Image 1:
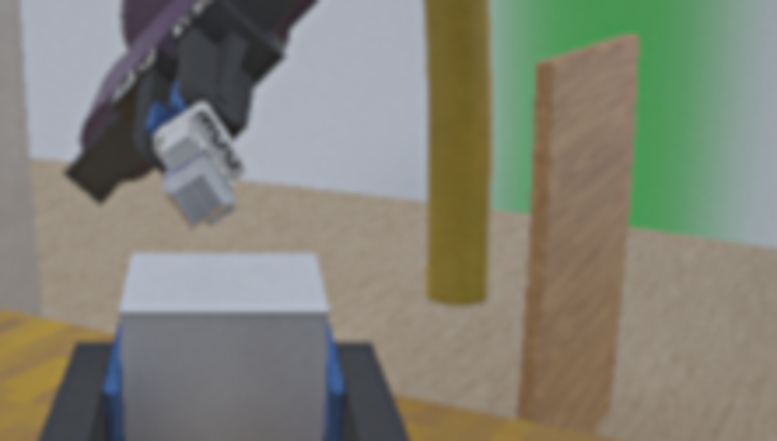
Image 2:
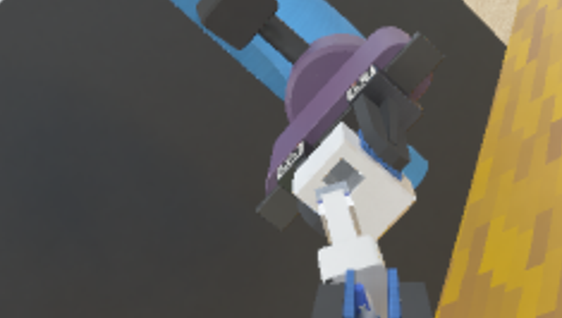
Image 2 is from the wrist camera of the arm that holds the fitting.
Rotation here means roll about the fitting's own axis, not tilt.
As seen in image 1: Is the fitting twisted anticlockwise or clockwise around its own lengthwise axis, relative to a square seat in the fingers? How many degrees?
clockwise, 13 degrees
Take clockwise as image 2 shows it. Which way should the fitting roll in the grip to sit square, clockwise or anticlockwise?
clockwise
